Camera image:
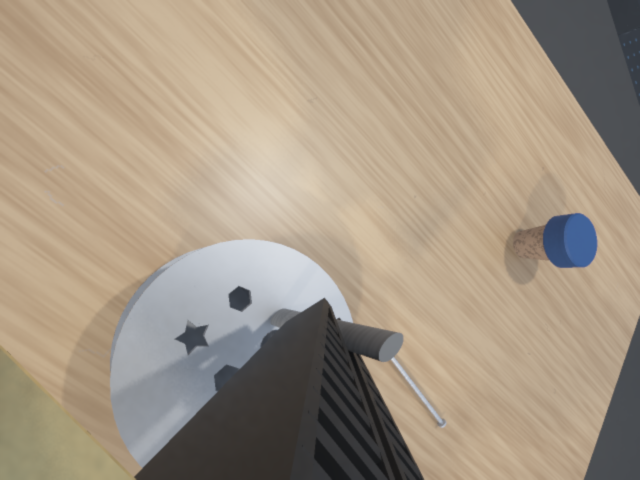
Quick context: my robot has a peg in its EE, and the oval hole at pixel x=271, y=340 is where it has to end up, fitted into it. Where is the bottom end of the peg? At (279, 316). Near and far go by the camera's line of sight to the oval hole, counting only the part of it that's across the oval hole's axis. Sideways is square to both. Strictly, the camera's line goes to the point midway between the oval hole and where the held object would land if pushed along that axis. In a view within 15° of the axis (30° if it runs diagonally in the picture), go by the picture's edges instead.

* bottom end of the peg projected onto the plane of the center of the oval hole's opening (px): (277, 316)
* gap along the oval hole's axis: 1.3 mm
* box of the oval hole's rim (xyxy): [261, 329, 281, 350]
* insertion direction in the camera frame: [-0.46, 0.08, 0.88]
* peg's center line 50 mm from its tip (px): (347, 335)
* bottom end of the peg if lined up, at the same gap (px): (272, 340)
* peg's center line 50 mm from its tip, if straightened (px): (349, 334)
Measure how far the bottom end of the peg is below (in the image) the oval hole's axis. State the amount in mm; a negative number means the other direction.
-8.8
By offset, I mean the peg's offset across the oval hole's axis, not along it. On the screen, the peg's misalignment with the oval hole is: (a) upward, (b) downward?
(a) upward
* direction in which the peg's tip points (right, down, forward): [-0.45, 0.07, 0.89]
